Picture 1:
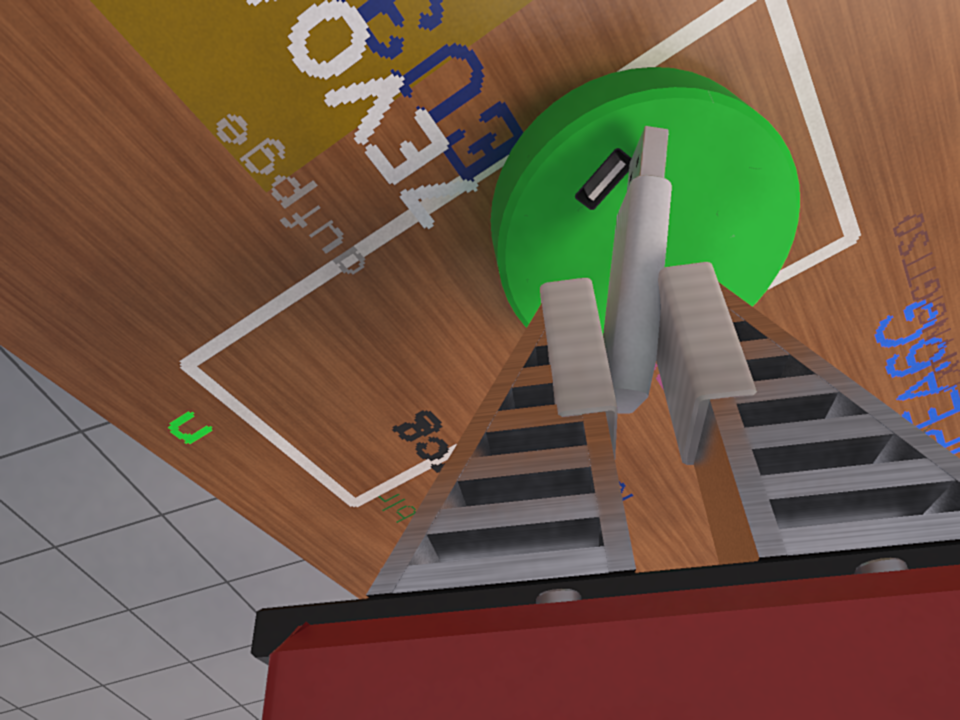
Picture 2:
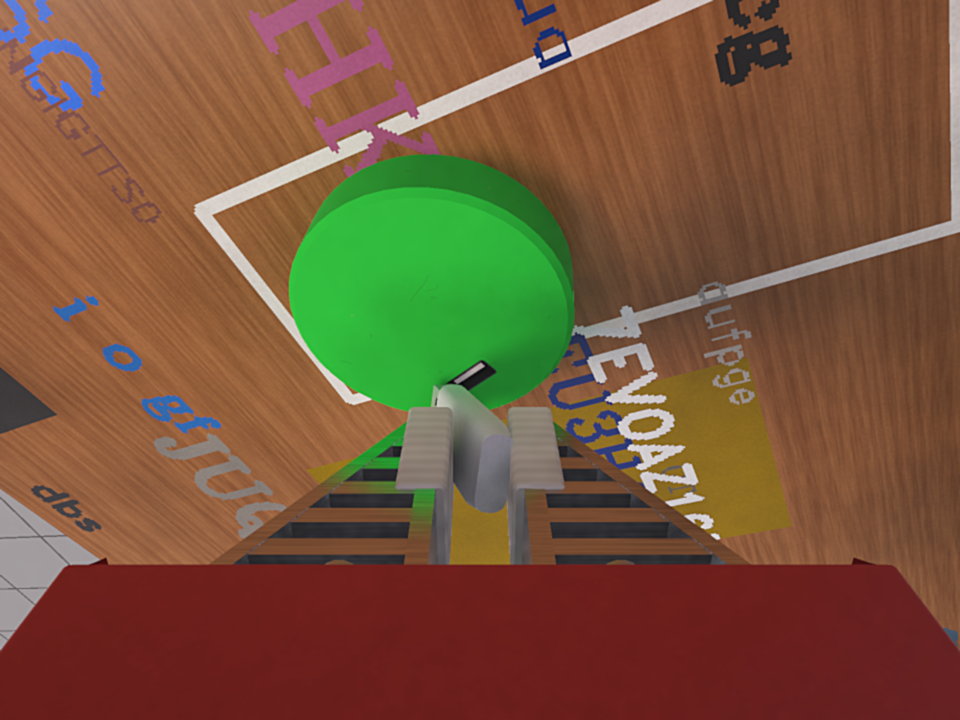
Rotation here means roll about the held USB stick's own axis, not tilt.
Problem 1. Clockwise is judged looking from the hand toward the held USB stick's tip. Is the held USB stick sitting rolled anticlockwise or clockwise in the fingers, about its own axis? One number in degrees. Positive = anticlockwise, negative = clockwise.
-8.3
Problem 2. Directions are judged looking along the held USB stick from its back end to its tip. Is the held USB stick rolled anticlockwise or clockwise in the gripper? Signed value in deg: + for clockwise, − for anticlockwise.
8.3
